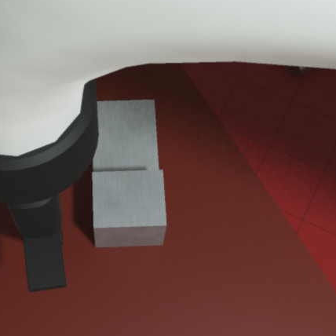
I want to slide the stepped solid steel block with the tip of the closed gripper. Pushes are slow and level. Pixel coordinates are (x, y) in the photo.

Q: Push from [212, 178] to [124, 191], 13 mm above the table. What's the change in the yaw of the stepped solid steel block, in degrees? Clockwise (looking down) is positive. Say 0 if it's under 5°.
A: 0
